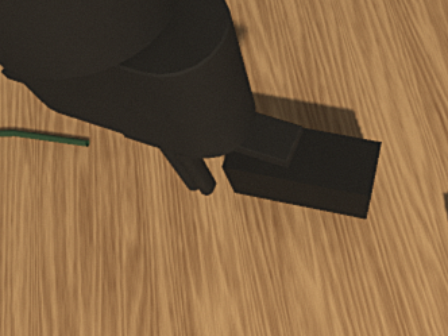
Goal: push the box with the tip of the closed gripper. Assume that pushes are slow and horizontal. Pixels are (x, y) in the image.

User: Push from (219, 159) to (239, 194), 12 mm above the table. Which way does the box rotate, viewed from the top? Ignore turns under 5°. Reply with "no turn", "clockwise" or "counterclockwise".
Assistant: counterclockwise
